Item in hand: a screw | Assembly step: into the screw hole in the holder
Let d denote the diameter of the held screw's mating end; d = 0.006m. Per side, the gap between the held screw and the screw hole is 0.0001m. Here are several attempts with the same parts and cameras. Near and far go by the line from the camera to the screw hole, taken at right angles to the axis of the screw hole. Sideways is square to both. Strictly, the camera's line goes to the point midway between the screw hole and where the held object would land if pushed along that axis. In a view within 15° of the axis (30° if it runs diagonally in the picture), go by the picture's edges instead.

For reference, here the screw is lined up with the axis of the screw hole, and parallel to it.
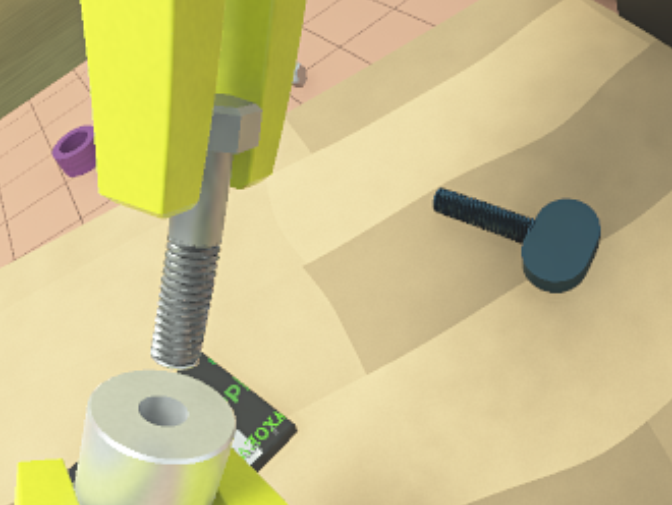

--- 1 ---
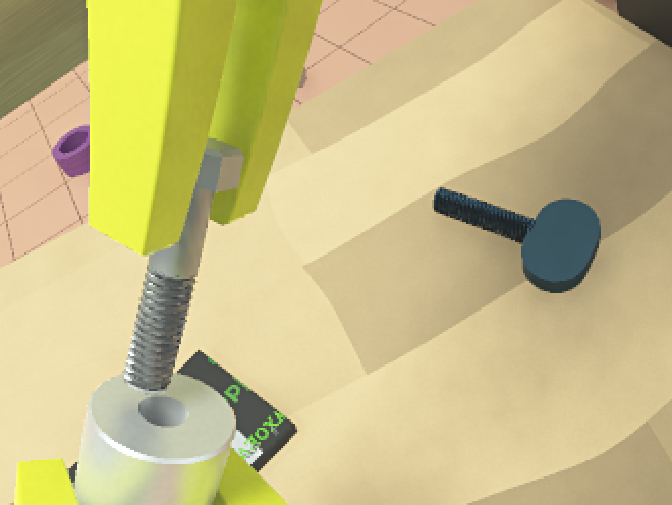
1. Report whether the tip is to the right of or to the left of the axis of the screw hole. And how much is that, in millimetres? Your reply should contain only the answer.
2.8 mm left

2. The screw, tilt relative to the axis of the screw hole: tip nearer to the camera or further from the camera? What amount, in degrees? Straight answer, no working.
4.7 degrees nearer

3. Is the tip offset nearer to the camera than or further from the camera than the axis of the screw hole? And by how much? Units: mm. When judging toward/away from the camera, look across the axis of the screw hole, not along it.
1.4 mm further
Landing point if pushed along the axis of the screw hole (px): [142, 399]

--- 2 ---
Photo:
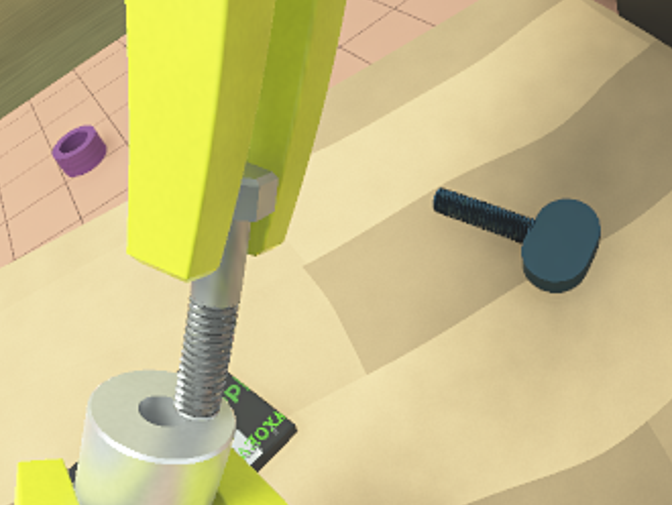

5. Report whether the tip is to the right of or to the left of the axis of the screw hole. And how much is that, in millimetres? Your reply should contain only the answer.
3.9 mm right

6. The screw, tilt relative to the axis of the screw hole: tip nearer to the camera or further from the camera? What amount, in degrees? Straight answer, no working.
2.3 degrees nearer
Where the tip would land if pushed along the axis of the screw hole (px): [195, 410]

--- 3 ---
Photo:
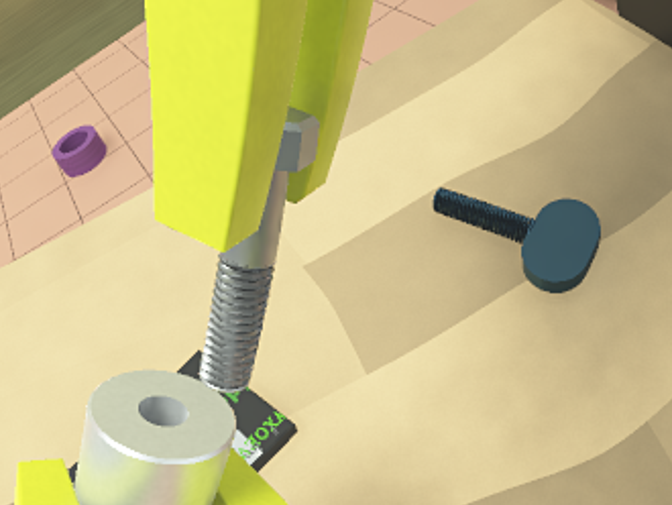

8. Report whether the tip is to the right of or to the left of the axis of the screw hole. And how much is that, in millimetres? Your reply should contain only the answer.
6.0 mm right

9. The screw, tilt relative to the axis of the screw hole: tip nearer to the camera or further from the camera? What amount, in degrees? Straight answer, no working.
2.4 degrees further

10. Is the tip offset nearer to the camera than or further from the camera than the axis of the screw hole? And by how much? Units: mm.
2.5 mm nearer
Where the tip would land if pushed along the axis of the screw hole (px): [209, 434]

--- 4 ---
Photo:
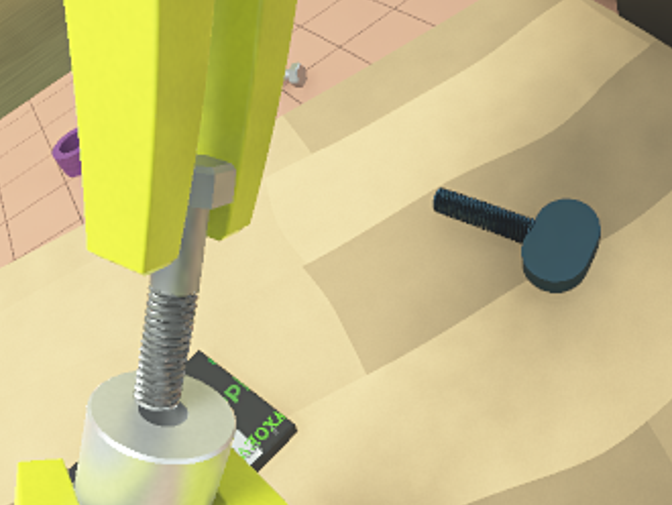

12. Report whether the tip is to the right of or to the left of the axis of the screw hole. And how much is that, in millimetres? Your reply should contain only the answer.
1.2 mm left

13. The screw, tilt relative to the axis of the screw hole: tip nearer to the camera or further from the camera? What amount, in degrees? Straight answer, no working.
5.2 degrees nearer

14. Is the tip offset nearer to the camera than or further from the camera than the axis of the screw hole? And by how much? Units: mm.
1.4 mm further
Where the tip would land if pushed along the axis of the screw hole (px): [155, 402]

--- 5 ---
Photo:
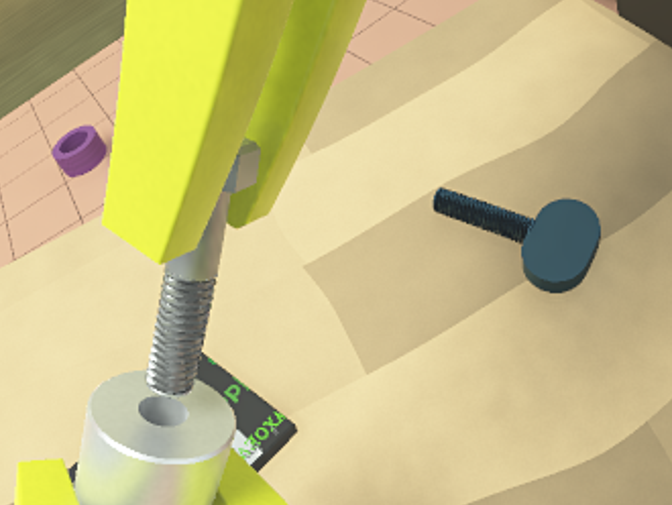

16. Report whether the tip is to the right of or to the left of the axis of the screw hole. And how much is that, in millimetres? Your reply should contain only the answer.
0.0 mm

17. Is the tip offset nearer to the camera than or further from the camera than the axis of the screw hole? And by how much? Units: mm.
0.0 mm
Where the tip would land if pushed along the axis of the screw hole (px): [163, 410]

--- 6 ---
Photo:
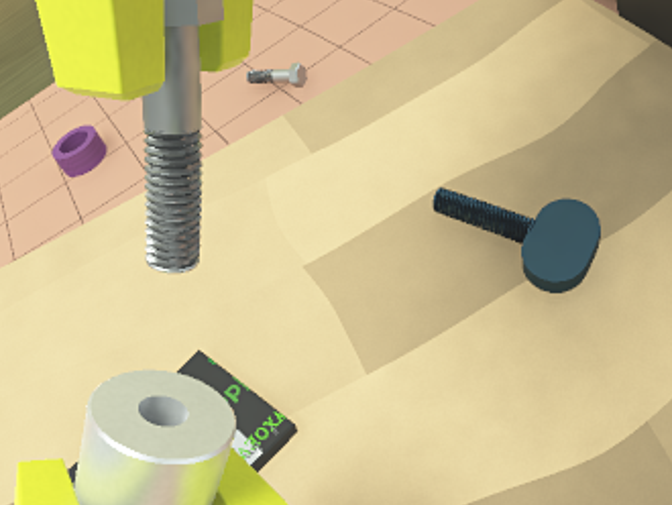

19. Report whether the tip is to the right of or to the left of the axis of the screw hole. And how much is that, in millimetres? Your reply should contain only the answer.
2.0 mm left

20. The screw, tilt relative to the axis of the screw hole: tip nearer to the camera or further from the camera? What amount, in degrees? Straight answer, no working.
4.3 degrees further
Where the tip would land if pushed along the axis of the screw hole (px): [146, 409]

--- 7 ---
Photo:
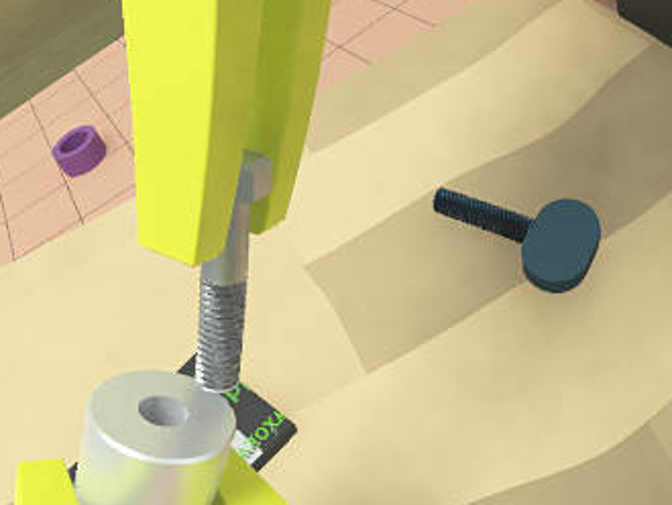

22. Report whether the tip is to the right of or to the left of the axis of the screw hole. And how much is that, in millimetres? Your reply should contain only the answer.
5.8 mm right

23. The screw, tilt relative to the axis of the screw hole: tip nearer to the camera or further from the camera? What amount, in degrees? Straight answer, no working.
0.2 degrees nearer

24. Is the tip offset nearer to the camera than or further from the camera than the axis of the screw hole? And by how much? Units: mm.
7.9 mm further
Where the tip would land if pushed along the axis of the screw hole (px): [215, 385]
